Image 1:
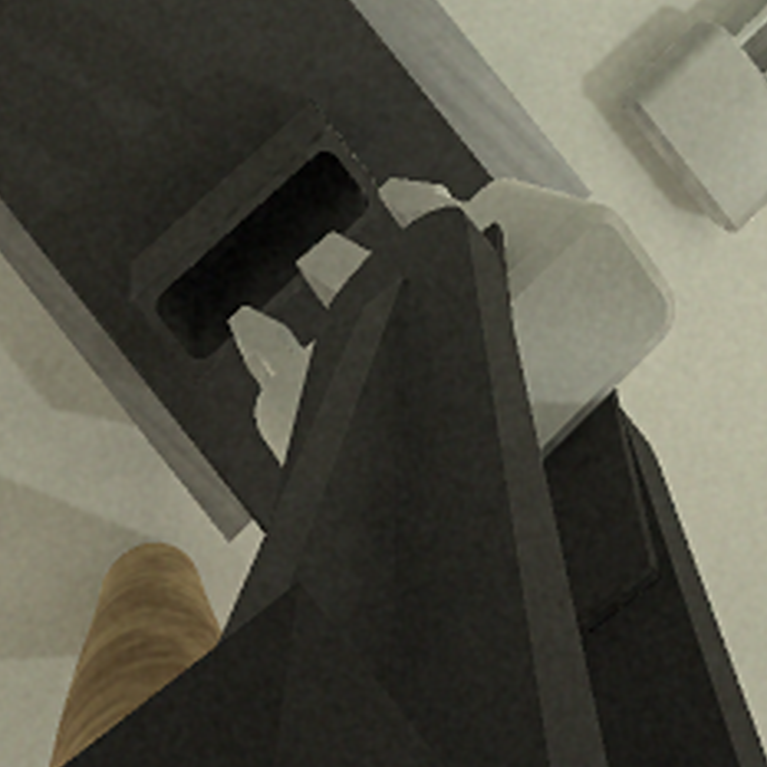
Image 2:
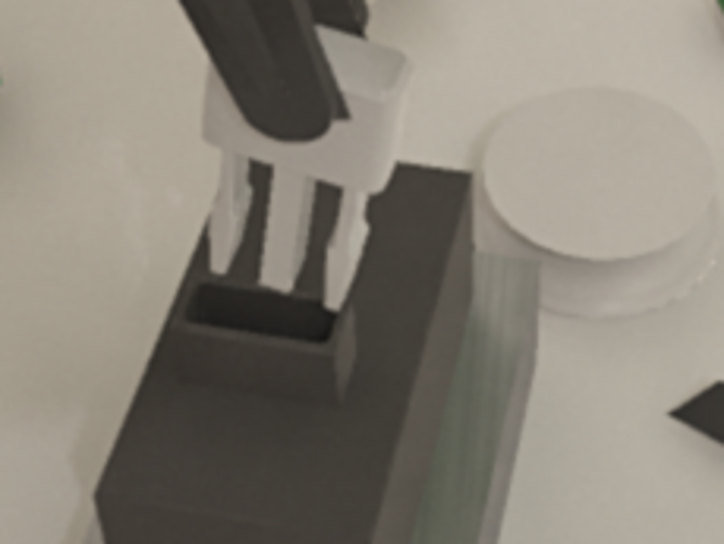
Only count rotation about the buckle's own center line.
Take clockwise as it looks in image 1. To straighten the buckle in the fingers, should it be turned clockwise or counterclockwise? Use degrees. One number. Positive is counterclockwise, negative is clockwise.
4

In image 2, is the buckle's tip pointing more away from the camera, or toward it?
Away

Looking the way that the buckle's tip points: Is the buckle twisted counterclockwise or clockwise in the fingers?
Clockwise
